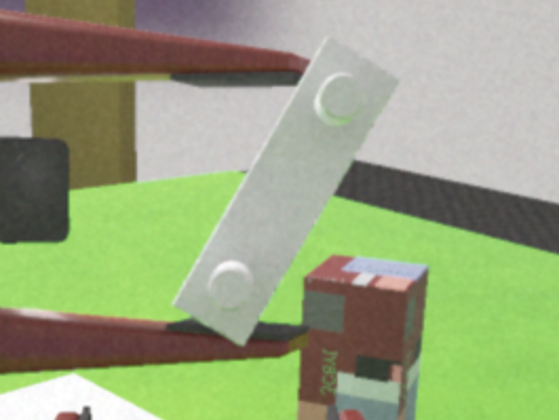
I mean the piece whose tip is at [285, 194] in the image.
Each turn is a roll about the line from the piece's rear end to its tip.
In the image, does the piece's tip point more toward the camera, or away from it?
toward
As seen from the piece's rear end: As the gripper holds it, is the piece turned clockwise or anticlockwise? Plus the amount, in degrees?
anticlockwise, 29°
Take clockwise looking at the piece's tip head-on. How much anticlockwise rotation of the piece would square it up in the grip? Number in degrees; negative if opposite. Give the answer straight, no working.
29
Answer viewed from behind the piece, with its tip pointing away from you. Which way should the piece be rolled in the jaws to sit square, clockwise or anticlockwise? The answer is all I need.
clockwise
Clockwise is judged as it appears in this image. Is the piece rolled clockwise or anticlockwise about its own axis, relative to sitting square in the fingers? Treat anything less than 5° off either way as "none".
clockwise
